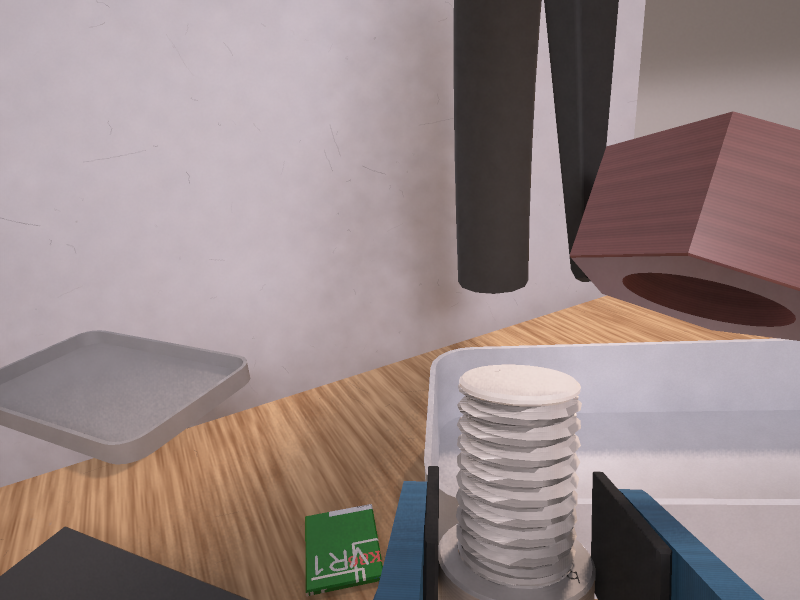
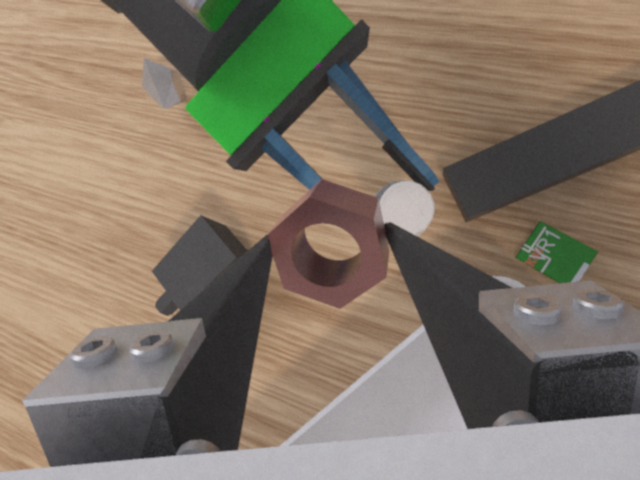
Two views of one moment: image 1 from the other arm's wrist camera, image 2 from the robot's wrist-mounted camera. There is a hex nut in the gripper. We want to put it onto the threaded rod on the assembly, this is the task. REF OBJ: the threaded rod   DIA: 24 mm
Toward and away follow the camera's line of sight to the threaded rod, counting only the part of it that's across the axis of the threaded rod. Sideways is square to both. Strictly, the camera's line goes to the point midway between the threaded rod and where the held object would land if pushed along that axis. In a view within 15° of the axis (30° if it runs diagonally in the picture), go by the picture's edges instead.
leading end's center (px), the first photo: (702, 300)
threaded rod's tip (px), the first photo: (518, 378)
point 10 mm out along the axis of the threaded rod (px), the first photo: (519, 328)
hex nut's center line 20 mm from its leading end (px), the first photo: (737, 187)
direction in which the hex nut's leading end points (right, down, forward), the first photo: [-0.34, 0.94, -0.08]
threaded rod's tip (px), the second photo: (406, 208)
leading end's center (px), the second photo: (335, 232)
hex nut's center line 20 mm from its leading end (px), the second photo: (325, 256)
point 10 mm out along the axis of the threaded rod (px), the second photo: (408, 207)
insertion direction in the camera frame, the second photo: [0.14, -0.05, 0.99]
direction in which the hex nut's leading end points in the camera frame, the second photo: [0.21, -0.43, 0.88]
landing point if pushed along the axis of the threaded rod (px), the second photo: (339, 231)
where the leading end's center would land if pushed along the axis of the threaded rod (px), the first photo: (694, 402)
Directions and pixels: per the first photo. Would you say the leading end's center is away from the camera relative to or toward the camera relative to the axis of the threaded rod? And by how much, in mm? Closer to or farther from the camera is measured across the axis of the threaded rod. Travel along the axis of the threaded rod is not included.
toward, 4.1 mm
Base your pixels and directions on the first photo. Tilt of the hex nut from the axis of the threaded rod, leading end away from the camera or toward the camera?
toward
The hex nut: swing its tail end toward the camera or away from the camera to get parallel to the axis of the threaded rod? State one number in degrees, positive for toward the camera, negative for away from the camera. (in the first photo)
19
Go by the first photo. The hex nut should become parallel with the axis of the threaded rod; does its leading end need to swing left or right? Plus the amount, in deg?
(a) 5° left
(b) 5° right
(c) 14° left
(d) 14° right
d
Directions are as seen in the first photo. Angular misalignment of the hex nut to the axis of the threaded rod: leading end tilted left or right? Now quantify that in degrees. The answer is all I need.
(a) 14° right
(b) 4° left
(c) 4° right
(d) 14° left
d
